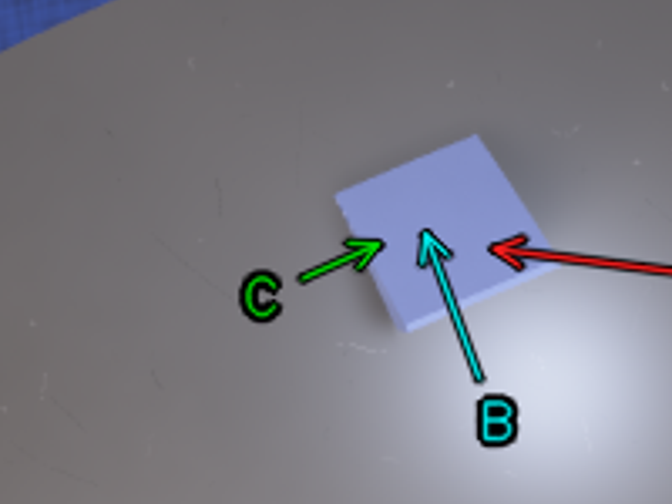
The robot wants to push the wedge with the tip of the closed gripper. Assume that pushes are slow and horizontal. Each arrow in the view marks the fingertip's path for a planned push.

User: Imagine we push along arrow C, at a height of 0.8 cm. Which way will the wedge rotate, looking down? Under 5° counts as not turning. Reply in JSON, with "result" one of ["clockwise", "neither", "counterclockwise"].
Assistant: {"result": "clockwise"}
